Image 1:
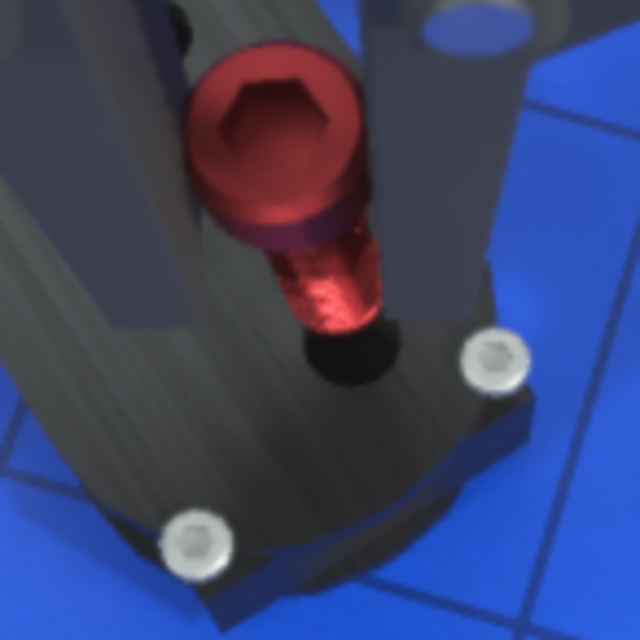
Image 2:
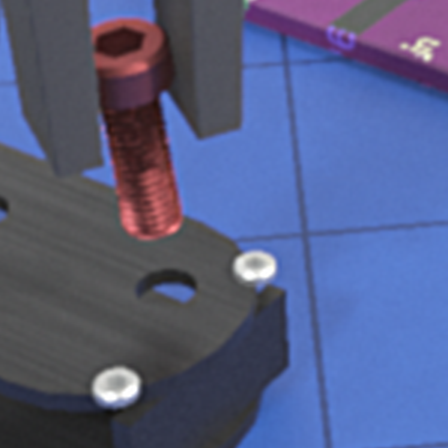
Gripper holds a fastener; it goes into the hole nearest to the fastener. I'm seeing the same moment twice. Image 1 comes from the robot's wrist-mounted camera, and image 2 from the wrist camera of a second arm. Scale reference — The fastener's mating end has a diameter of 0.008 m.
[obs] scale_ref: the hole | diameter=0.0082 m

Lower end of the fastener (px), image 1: (335, 286)
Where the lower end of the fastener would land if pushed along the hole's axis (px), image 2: (160, 287)
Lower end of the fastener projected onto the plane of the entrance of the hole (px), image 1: (342, 336)
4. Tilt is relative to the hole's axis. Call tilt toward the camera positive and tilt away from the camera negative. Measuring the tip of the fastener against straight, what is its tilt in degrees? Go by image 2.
-3°
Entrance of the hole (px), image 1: (351, 340)
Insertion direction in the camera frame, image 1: [-0.03, 0.27, 0.96]
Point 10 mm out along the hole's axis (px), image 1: (345, 295)
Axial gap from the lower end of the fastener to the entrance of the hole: 11 mm
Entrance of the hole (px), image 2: (166, 287)
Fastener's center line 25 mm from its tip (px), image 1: (282, 151)
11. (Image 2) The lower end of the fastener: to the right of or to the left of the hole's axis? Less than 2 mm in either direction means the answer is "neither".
neither
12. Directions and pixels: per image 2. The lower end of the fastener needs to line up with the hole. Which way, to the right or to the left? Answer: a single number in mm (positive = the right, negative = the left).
1
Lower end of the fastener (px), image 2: (153, 221)
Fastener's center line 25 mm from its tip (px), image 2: (123, 67)
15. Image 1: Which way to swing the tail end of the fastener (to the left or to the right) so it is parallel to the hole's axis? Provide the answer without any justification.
Right
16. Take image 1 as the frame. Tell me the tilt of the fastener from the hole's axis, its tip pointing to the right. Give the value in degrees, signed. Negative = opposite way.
5
